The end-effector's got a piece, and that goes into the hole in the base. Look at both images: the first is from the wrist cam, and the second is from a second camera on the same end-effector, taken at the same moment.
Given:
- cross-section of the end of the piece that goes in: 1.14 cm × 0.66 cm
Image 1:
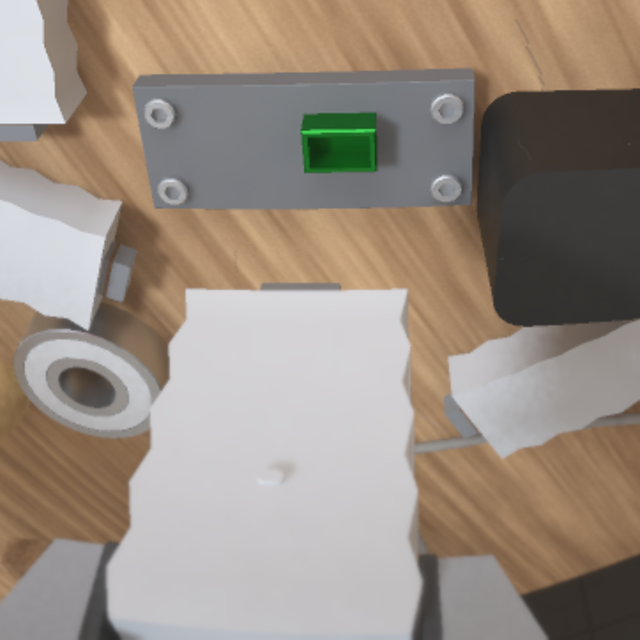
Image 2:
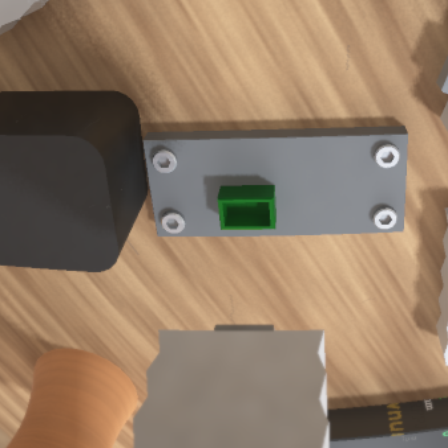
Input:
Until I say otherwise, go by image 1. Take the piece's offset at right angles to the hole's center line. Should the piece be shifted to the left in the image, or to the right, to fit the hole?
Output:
It should be shifted to the right.
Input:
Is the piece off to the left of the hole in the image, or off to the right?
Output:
It's off to the left.
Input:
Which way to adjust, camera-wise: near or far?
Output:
Far.
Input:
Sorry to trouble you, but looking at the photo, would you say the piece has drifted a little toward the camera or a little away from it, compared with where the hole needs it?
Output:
toward
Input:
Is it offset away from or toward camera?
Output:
Toward
